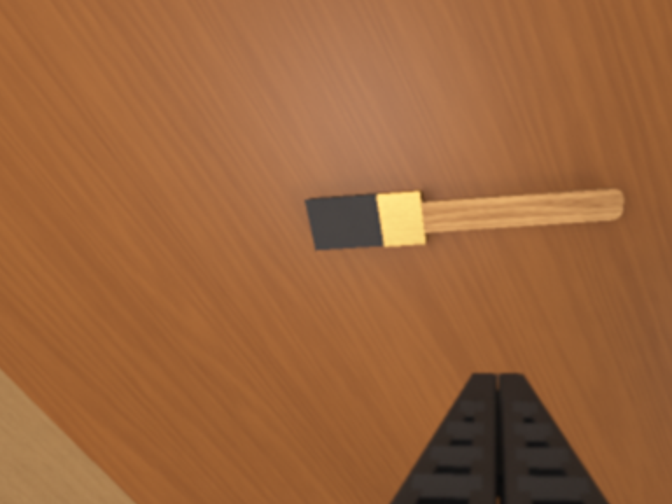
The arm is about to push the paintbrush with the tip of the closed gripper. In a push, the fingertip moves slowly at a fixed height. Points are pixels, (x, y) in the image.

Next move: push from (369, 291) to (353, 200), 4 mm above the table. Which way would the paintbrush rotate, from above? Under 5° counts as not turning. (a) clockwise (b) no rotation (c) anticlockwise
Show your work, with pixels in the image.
In the image, it goes mostly up.
The center of mass is at (443, 215).
The push's line passes left of the center of mass.
Pushing up, left of the center of mass, turns it clockwise.
Answer: a
